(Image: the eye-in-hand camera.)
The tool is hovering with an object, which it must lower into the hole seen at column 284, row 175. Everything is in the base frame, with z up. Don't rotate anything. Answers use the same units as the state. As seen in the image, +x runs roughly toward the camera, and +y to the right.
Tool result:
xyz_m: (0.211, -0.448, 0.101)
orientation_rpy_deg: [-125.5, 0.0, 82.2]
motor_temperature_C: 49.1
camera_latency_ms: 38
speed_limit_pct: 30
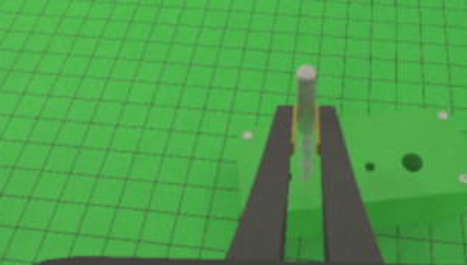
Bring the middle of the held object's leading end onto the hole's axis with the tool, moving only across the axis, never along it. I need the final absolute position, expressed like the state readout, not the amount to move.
(0.203, -0.457, 0.101)
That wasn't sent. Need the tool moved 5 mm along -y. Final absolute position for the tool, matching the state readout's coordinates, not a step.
(0.211, -0.453, 0.101)
